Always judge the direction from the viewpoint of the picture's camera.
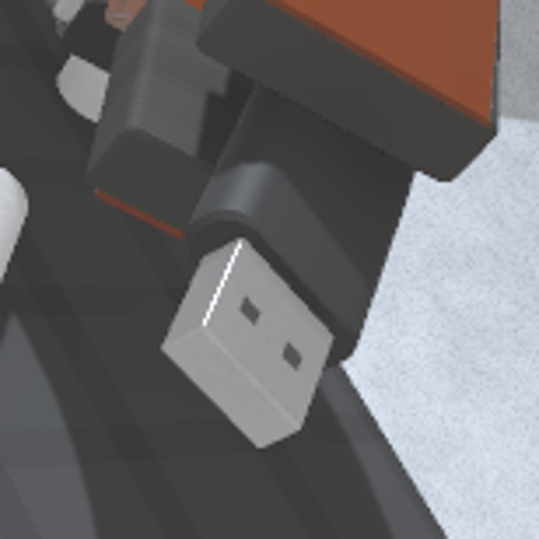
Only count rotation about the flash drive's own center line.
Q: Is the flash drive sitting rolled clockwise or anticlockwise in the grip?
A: clockwise
